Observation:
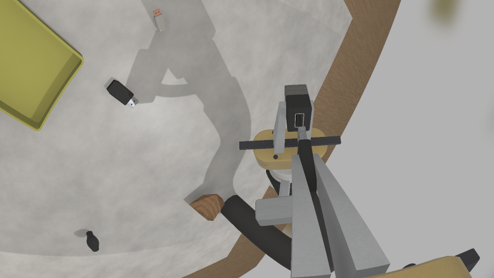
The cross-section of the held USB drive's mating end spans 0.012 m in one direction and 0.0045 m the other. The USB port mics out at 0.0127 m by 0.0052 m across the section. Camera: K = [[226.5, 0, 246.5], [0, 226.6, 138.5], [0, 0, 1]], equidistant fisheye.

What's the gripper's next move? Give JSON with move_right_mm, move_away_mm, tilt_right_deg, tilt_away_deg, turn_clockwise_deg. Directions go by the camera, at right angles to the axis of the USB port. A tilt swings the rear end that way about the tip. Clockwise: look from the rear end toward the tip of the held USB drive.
{"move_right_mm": 0.0, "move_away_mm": -0.2, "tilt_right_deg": 0, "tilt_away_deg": 0, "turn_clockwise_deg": 0}
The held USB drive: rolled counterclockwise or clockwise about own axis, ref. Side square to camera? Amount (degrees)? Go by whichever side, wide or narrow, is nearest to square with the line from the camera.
clockwise, 9.0°
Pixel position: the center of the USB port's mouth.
(299, 120)
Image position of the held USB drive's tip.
(301, 132)
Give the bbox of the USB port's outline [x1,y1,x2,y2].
[295, 113, 303, 127]
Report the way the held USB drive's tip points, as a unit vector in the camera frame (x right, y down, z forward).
[0.03, -0.79, 0.62]
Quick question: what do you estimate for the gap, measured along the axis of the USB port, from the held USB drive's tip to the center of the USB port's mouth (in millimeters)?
10.2 mm
